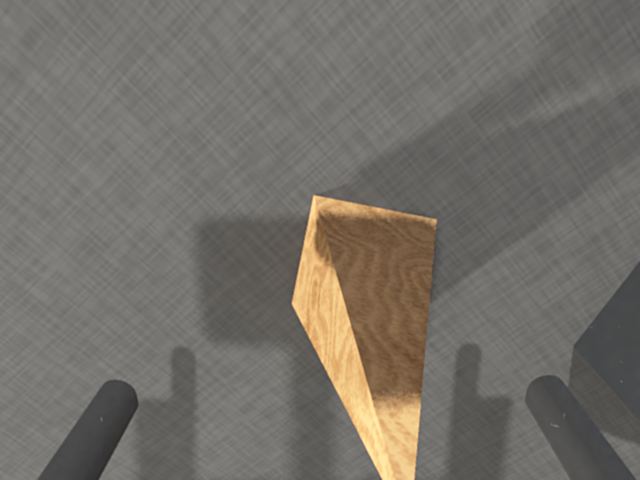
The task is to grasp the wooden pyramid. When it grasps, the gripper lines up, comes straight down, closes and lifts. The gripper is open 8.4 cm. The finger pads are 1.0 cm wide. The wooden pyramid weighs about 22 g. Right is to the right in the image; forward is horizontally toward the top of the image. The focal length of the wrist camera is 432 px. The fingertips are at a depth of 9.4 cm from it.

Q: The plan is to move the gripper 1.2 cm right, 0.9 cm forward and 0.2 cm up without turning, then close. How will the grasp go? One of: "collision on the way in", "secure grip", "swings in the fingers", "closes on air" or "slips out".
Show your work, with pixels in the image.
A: Open fingertips: (184, 373) and (598, 368)
Their height above the table: 4.9 cm
Way in: clear.
The fingers overlap it by 2.7 cm from their tips.
Width at the pads: 1.5 cm
Once gripped, the pads press on it about 15° from head-on.
Weight: about 22 g
Center of mass: (367, 296), 0.1 cm horizontally from the middle of where it's gripped
The pads can hold that.
Answer: secure grip

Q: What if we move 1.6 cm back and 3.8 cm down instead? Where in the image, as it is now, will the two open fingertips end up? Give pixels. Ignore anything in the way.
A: (194, 351) and (463, 348)

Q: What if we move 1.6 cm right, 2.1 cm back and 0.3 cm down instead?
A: (222, 456) and (572, 454)
